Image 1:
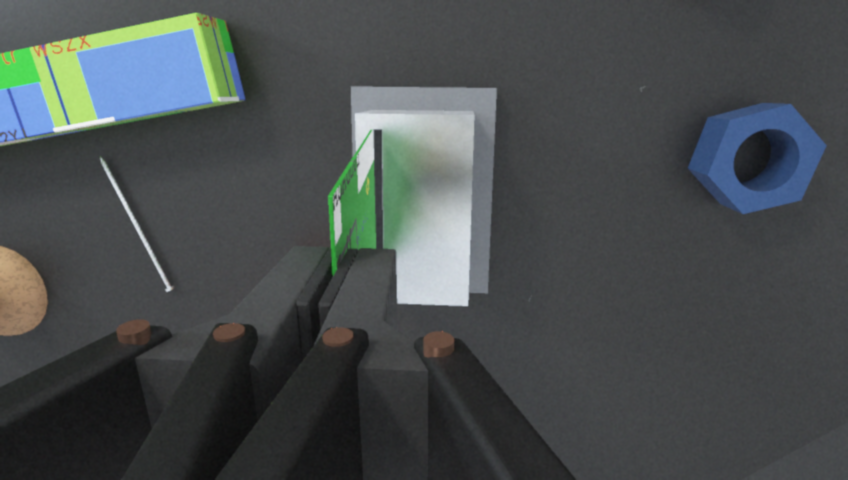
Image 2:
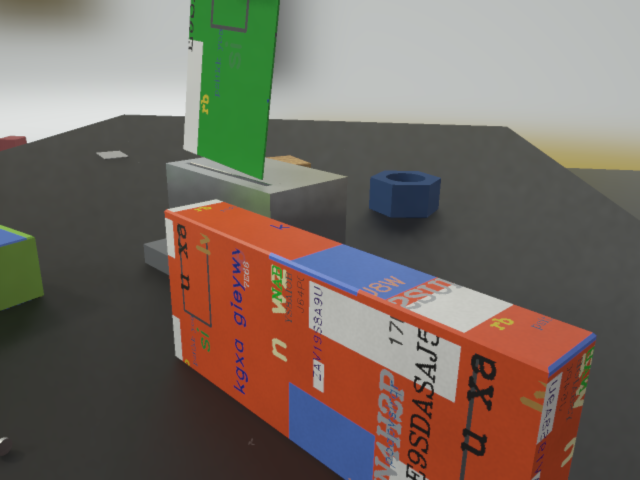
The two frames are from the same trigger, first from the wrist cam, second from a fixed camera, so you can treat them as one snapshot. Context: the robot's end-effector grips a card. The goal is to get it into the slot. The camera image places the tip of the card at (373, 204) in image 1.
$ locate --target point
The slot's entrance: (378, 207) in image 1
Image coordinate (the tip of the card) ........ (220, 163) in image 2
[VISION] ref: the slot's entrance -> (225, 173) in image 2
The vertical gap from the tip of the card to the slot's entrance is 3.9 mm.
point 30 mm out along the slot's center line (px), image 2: (222, 99)
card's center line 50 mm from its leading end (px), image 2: (229, 36)
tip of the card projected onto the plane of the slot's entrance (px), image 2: (220, 172)
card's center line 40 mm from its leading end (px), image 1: (361, 243)
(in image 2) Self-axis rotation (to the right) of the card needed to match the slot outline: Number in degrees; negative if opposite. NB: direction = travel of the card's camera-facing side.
0
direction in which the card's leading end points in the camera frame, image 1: [0.00, -0.35, 0.94]
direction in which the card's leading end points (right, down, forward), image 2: [-0.13, 0.93, 0.34]
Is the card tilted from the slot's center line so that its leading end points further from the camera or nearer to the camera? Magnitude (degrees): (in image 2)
further, 1°
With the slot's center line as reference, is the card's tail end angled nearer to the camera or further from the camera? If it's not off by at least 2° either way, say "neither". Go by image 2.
neither
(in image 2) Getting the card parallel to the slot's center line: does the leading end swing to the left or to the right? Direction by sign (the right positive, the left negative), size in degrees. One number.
6
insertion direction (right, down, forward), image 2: [-0.02, 0.94, 0.34]
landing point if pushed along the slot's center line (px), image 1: (375, 202)
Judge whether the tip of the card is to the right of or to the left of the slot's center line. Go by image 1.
left
